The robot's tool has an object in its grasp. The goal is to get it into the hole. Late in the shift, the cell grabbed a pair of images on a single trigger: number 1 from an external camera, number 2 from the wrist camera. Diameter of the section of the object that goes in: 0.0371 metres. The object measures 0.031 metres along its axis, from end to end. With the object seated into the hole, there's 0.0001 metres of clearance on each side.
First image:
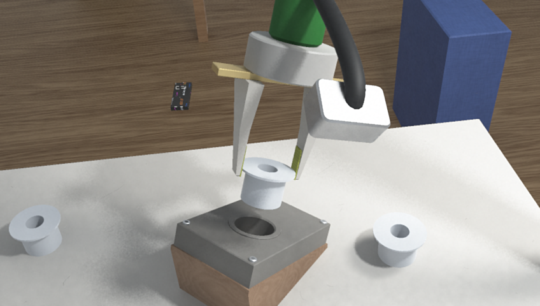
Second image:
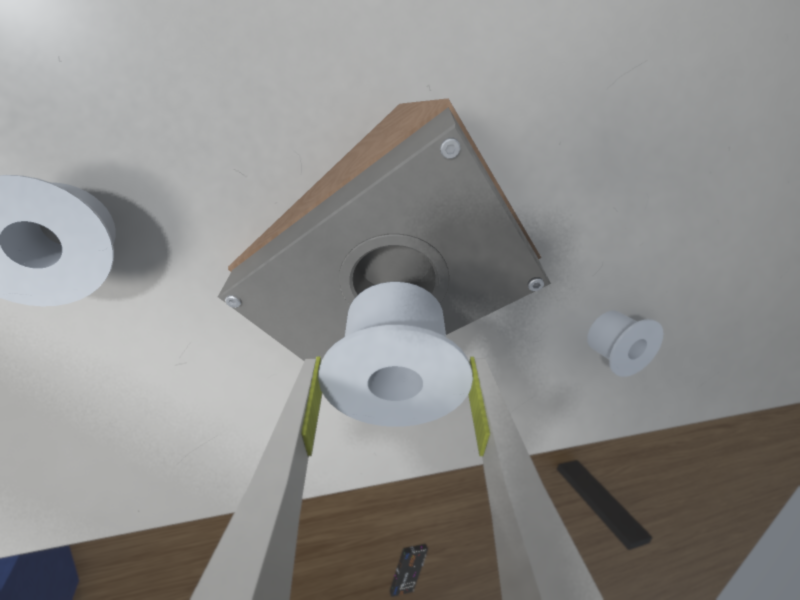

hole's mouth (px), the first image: [254, 224]
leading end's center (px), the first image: [260, 199]
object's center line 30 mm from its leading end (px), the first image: [267, 169]
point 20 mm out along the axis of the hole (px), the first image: [258, 205]
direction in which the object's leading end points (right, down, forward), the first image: [-0.20, 0.92, 0.33]
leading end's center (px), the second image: [395, 319]
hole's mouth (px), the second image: [394, 283]
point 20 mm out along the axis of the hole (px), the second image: [394, 313]
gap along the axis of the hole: 26.5 mm
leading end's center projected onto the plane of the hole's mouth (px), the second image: [395, 278]
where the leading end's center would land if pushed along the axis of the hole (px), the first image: [255, 226]
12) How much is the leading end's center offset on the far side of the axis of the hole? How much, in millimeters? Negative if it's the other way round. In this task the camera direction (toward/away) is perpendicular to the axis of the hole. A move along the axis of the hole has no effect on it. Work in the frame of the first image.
-2.5
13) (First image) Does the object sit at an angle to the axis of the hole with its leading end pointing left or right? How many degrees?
0 deg
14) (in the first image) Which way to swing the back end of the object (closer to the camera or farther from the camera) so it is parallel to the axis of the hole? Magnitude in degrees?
0 deg
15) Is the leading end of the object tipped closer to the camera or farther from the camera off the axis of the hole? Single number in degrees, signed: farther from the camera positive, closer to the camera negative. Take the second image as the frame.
0
